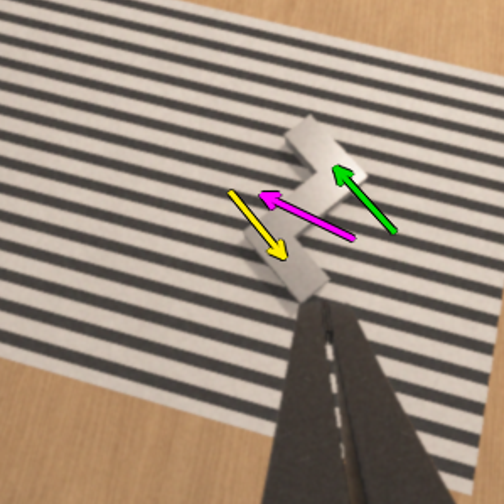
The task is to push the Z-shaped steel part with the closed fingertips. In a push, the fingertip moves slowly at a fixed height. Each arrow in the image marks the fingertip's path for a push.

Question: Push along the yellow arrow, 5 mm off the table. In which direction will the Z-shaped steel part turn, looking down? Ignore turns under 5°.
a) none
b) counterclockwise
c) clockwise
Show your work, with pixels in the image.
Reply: The push goes from [231, 192] to [283, 256].
In the image, it goes mostly down.
The center of mass is at [305, 206].
The push's line passes left of the center of mass.
Pushing down, left of the center of mass, turns it counterclockwise.
Answer: b
